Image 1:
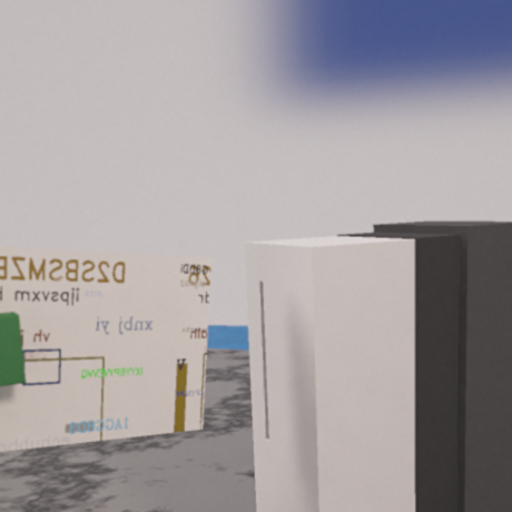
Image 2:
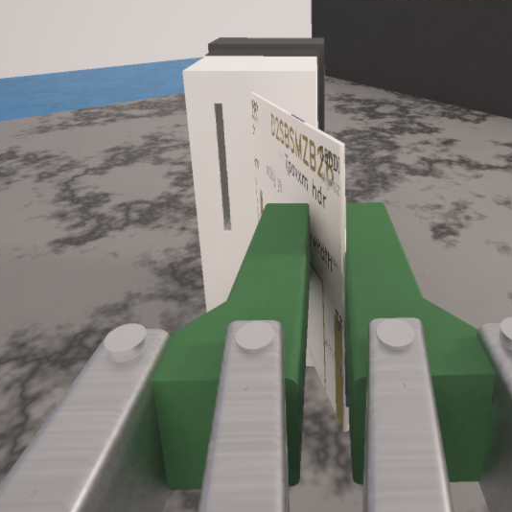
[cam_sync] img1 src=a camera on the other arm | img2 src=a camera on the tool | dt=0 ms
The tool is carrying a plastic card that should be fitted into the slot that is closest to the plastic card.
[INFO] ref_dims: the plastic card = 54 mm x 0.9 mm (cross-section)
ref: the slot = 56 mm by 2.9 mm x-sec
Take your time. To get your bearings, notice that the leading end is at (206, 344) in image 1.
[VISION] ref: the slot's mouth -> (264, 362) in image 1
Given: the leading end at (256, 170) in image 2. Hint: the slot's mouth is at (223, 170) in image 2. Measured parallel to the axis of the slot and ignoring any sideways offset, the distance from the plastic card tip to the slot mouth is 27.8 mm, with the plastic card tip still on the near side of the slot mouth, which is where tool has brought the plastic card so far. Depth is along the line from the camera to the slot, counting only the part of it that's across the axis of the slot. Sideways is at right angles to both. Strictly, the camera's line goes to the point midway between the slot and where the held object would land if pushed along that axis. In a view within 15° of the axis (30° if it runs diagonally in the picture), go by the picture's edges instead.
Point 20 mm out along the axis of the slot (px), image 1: (210, 368)
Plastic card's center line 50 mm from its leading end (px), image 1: (67, 348)
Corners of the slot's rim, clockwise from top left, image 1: (259, 281), (262, 281), (269, 440), (265, 438)
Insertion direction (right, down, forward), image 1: [0.92, -0.13, 0.38]
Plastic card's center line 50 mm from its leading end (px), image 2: (292, 222)
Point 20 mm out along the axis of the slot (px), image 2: (211, 191)
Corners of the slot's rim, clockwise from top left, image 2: (214, 103), (221, 103), (231, 230), (224, 230)
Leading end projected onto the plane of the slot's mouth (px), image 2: (266, 143)
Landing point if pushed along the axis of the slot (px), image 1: (285, 335)
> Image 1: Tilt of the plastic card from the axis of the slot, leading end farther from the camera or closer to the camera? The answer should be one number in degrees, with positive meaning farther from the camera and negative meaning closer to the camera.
19
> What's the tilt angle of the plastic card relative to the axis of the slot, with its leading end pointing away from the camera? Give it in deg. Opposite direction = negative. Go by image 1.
19
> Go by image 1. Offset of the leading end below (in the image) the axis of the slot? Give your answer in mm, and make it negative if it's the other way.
-8
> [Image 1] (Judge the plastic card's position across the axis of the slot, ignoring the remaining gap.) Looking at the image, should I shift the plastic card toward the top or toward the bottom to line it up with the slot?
Shift it toward the bottom of the image.
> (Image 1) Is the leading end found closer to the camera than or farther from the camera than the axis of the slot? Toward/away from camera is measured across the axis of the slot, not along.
Closer
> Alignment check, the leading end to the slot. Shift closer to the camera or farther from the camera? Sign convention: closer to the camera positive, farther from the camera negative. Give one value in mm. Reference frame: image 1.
-20
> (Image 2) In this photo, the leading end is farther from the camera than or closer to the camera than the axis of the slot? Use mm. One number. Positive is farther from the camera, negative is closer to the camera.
-18
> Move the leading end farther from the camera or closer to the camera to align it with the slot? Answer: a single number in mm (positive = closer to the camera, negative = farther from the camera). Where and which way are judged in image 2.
-18
